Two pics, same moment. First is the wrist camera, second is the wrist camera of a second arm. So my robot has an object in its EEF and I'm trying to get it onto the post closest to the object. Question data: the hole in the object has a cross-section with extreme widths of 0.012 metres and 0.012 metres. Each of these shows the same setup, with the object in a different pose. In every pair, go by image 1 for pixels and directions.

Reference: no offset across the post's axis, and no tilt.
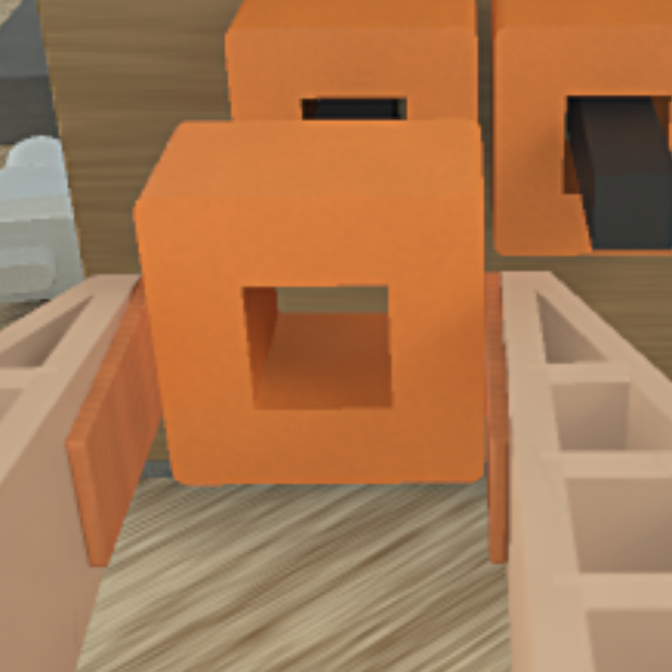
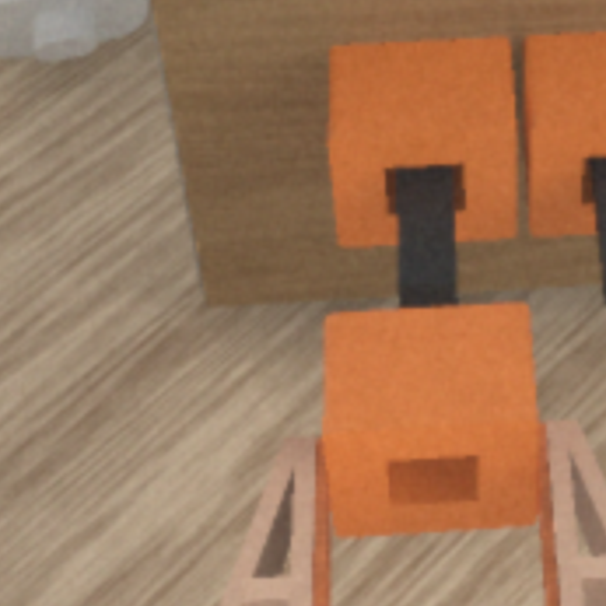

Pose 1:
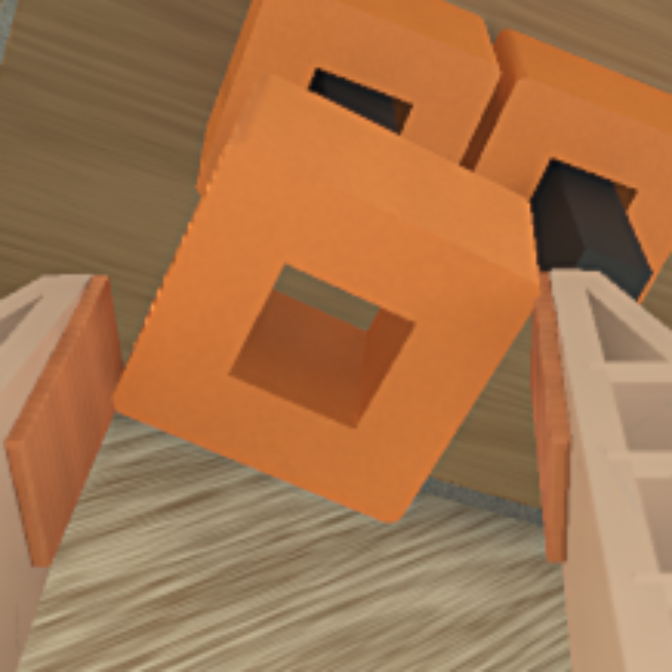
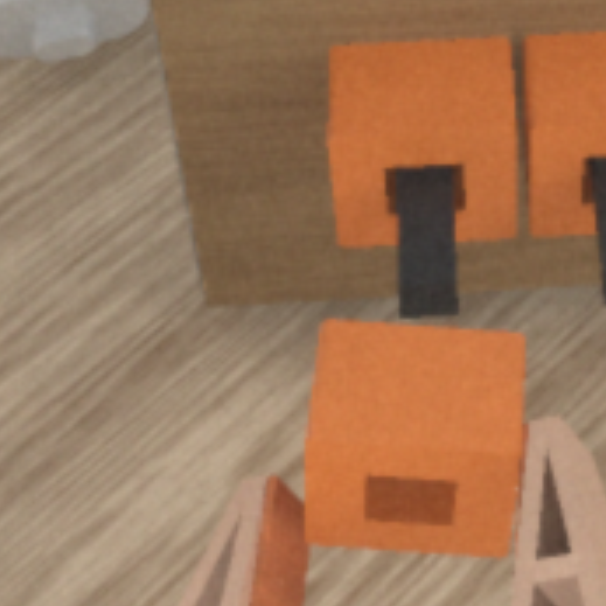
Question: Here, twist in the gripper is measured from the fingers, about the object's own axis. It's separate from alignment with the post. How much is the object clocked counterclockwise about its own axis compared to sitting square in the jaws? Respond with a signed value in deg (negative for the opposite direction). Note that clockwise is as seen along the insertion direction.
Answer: -28
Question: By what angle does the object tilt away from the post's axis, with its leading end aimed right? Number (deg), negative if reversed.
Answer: 5
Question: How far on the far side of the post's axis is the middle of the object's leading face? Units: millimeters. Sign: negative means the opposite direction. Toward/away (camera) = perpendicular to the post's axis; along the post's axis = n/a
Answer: -0.3
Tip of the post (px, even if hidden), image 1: (350, 203)
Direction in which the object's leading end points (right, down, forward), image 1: [-0.01, -0.51, 0.86]

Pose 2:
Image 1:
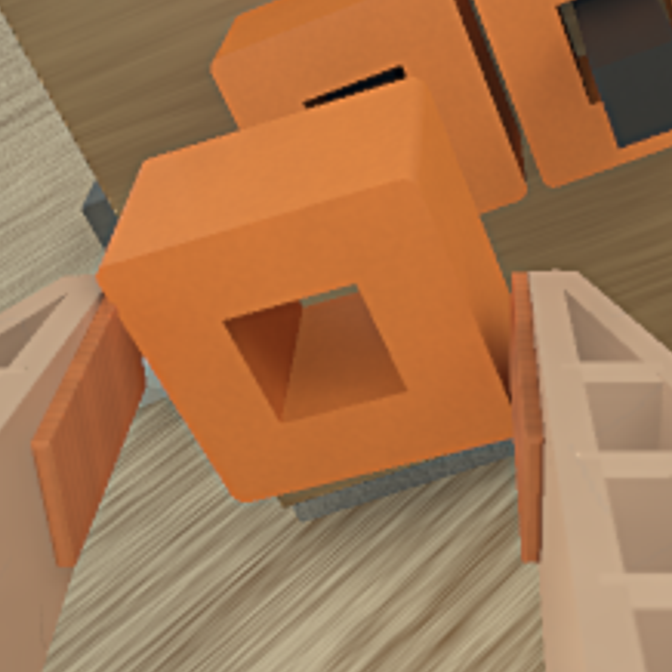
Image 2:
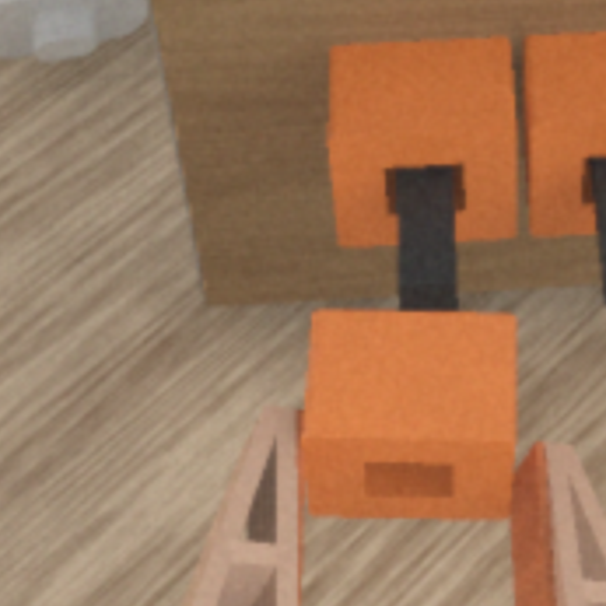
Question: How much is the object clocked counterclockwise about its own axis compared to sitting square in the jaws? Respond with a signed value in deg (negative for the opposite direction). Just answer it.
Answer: 19
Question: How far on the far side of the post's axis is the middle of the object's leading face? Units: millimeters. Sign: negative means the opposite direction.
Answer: 1.2
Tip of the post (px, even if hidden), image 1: (362, 199)
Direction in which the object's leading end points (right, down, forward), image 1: [0.01, -0.62, 0.78]

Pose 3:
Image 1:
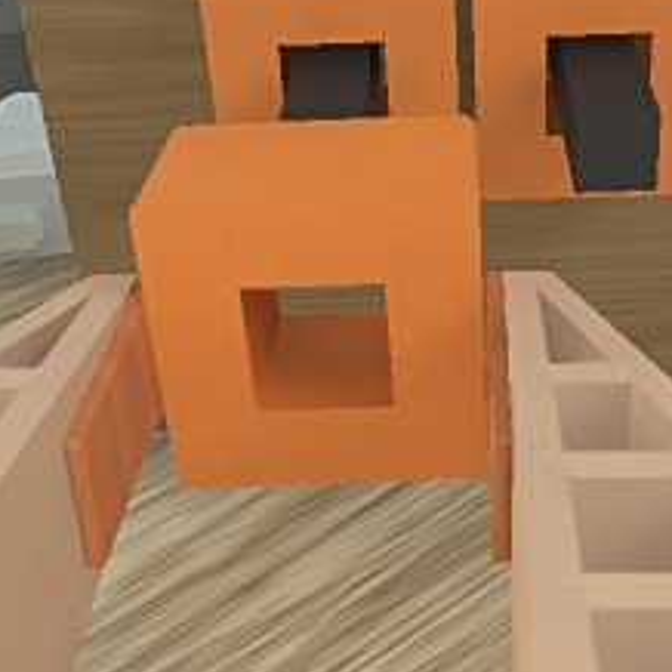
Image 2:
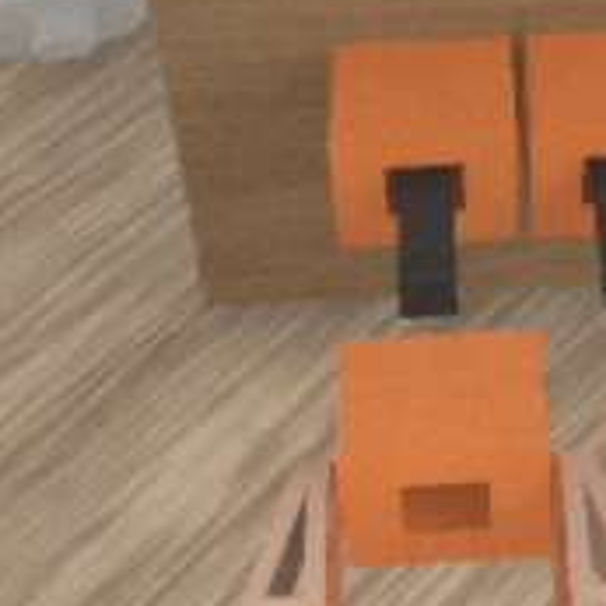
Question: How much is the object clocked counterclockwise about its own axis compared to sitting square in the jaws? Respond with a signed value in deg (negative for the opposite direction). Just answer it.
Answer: 2
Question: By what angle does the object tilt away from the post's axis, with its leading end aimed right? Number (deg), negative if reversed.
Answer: 1
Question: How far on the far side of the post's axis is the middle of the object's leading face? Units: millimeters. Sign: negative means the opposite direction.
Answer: 4.1
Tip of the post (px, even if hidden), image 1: (323, 164)
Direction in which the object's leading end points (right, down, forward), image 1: [-0.01, -0.51, 0.86]

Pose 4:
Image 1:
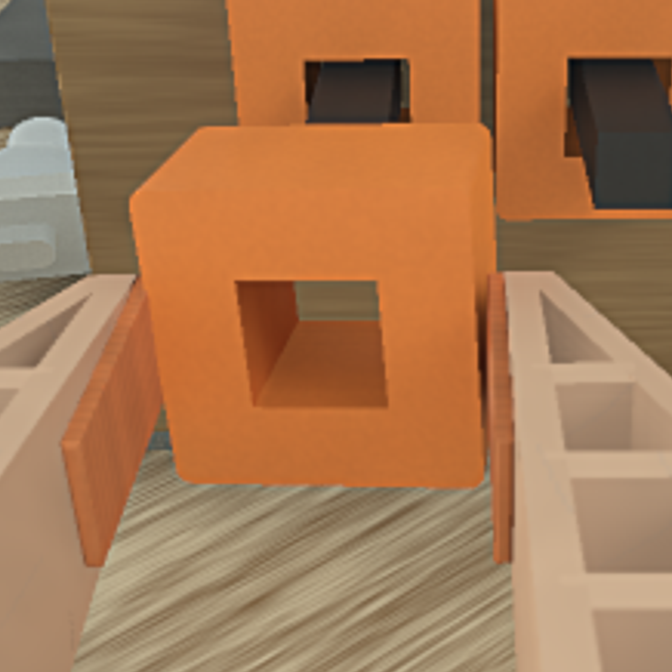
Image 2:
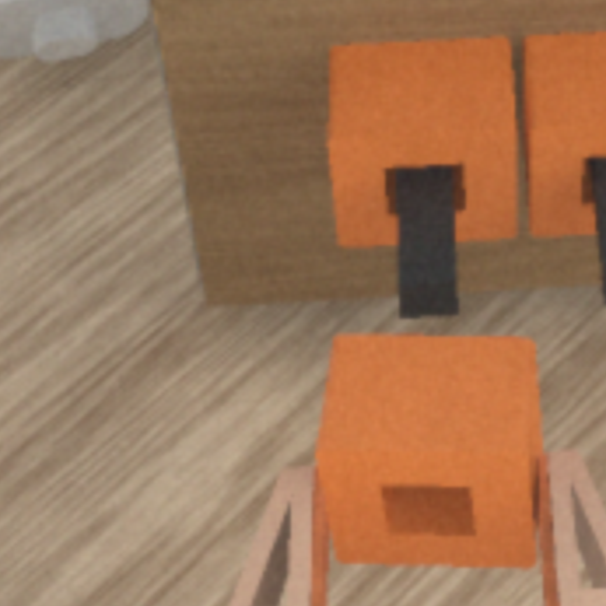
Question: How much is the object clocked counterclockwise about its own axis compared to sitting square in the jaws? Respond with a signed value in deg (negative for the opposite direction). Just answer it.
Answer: 3
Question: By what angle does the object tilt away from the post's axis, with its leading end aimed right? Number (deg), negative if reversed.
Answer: 7
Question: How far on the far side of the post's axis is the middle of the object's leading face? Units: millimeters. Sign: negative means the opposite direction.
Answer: 4.0
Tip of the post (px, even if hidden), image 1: (346, 174)
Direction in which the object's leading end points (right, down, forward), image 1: [0.11, -0.46, 0.88]
